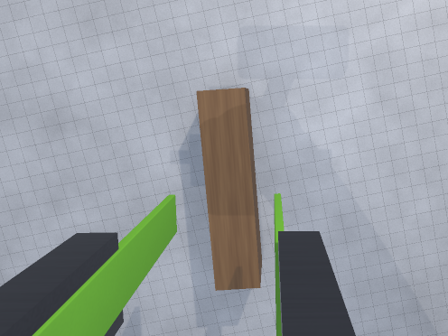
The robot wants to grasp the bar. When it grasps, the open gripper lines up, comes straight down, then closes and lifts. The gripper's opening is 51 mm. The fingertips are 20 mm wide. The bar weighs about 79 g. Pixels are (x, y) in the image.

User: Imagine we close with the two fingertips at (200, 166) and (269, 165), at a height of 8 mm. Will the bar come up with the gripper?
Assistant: Yes.
